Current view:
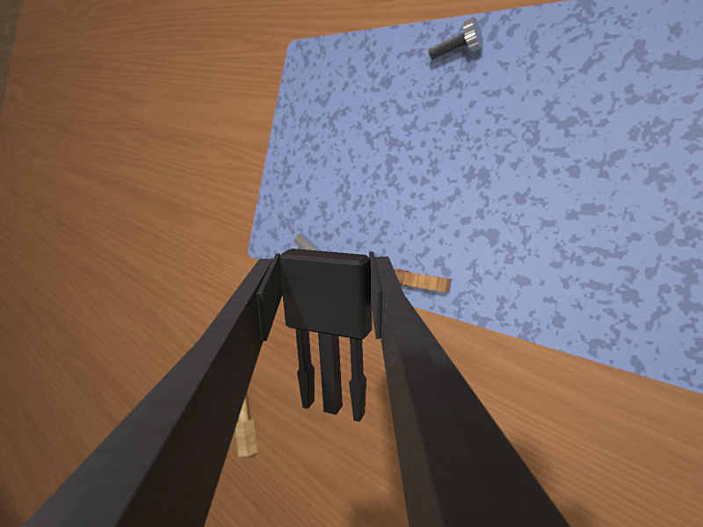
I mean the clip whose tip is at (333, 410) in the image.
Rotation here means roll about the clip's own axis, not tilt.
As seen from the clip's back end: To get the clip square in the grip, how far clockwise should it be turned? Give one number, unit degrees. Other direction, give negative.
-24
